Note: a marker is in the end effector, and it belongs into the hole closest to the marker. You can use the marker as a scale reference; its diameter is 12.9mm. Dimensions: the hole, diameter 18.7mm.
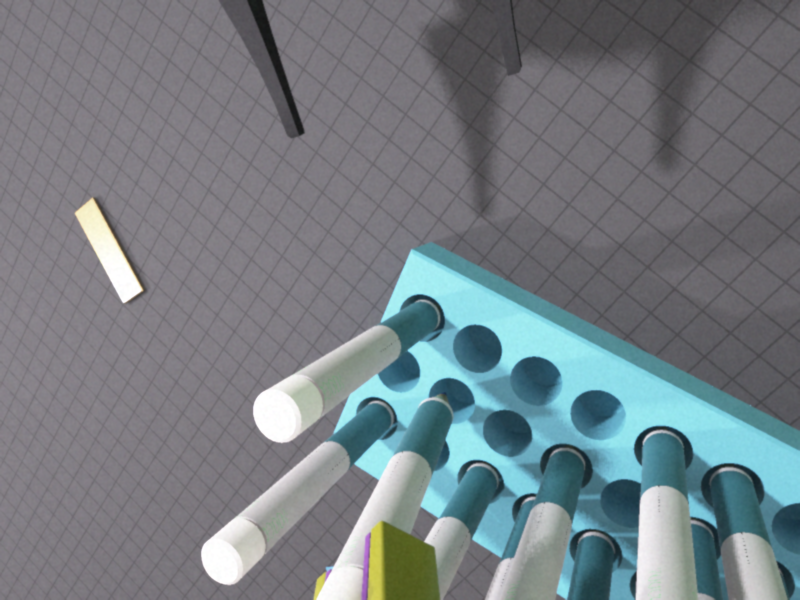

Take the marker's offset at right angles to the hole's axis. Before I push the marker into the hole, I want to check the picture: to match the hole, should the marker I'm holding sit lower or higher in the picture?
lower
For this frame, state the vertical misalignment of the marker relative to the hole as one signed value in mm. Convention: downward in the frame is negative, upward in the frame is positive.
+3.4 mm
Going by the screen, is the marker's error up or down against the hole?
The error is up on the screen.
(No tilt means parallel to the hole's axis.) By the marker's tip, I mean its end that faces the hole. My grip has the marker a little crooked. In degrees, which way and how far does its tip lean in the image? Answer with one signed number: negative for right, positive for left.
8°
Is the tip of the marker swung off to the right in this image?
No.
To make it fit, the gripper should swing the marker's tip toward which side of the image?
Right
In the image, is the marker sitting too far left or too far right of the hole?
Left
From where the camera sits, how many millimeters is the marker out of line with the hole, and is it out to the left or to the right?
2.1 mm, to the left
